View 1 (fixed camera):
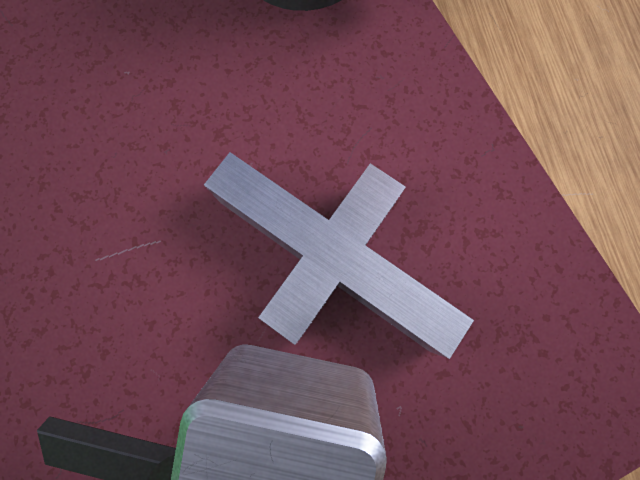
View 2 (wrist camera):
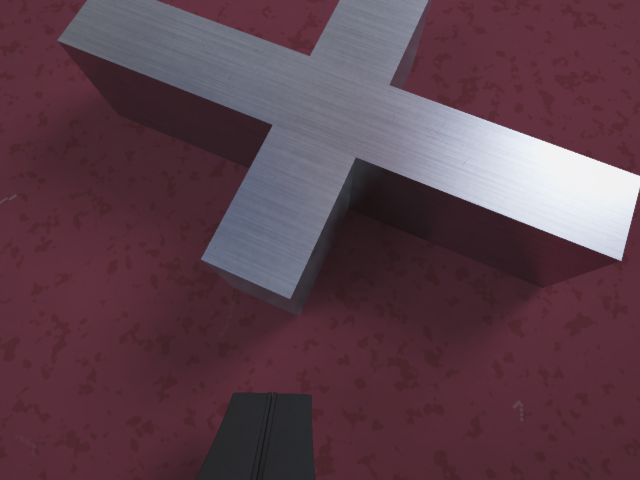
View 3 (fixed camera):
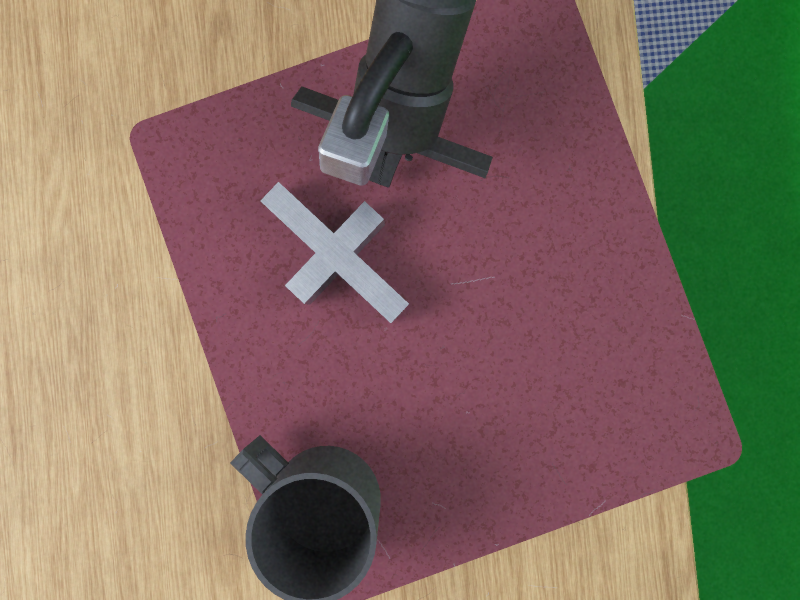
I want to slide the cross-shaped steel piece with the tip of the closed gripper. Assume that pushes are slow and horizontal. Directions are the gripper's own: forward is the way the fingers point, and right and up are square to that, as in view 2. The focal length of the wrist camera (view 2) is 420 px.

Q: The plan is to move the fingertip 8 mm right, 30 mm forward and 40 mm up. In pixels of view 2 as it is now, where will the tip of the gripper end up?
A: (318, 168)

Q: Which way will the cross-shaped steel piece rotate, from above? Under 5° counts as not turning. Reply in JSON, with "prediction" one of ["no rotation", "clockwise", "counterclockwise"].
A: {"prediction": "no rotation"}

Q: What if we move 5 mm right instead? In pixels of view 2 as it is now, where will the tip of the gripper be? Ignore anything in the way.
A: (299, 400)

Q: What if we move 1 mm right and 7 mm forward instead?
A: (280, 377)

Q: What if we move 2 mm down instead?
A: (273, 407)
